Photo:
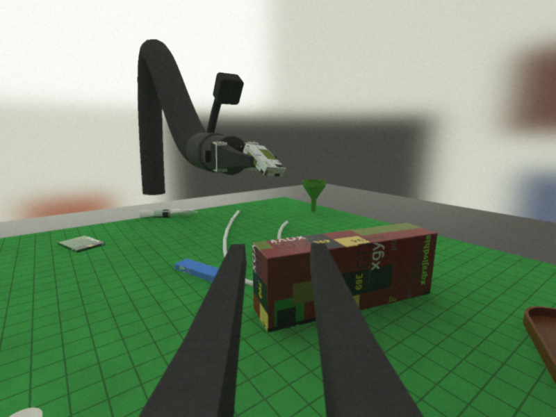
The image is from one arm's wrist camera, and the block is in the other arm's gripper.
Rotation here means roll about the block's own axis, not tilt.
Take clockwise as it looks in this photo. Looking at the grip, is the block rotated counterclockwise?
no
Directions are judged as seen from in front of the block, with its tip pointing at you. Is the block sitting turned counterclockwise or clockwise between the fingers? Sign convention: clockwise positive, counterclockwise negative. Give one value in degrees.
7
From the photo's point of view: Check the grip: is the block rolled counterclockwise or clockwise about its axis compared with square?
clockwise
